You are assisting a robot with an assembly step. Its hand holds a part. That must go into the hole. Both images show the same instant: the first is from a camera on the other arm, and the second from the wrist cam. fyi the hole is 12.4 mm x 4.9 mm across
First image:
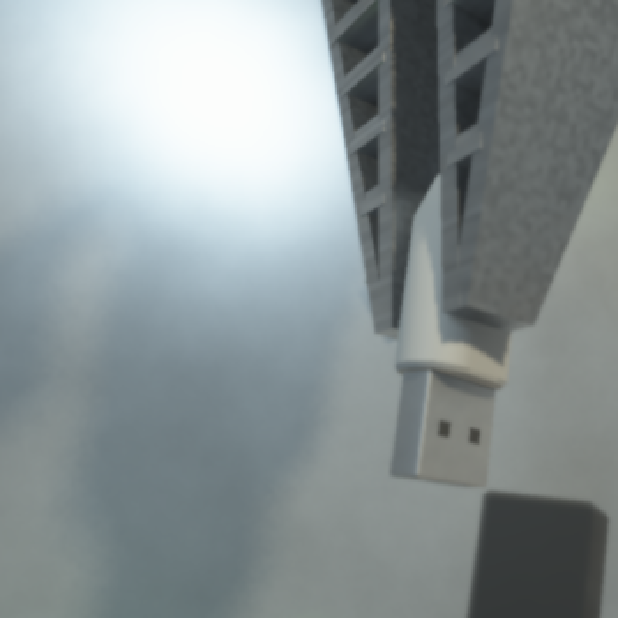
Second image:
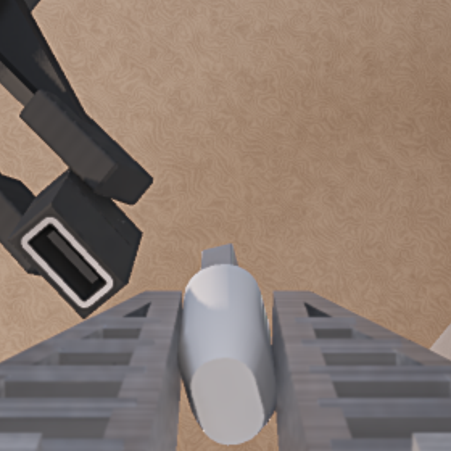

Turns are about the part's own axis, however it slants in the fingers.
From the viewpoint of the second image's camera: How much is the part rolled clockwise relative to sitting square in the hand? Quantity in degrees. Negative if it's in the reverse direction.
-15
